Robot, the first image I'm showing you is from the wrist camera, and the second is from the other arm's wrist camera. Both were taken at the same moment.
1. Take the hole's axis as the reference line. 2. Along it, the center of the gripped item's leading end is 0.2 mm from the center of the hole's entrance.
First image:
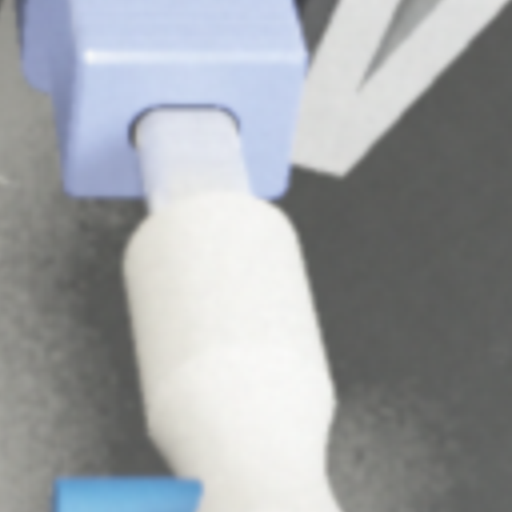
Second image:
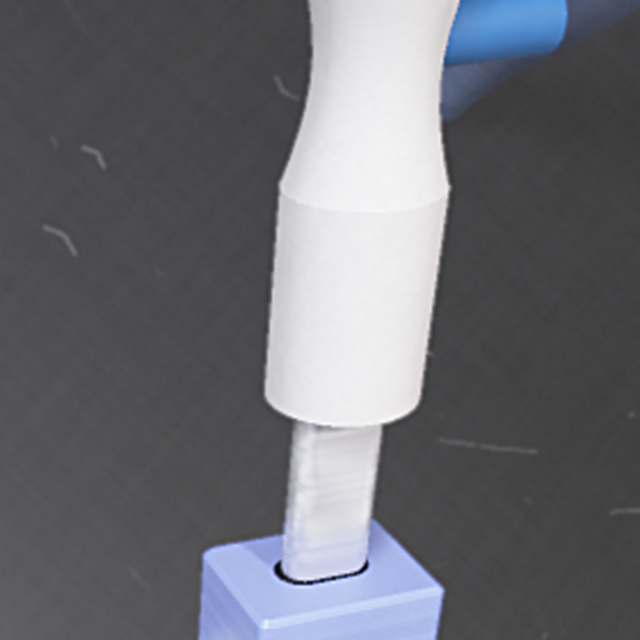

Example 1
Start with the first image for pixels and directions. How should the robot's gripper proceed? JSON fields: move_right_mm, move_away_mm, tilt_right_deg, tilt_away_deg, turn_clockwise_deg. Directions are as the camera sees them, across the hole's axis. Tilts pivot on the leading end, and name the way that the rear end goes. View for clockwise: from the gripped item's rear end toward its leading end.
{"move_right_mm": -0.1, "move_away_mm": 0.2, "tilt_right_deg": 0, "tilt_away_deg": 0, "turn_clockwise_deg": 0}
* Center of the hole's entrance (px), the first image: (183, 130)
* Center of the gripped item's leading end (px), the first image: (184, 129)
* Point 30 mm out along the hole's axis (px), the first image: (255, 497)
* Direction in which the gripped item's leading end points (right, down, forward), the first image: [0.01, -0.71, 0.70]
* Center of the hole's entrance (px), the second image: (321, 566)
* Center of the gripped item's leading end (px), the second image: (322, 566)
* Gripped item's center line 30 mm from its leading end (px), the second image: (376, 68)
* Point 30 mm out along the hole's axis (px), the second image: (374, 70)
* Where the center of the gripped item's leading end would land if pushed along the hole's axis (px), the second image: (322, 568)
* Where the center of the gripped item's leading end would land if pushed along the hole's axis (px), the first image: (184, 127)
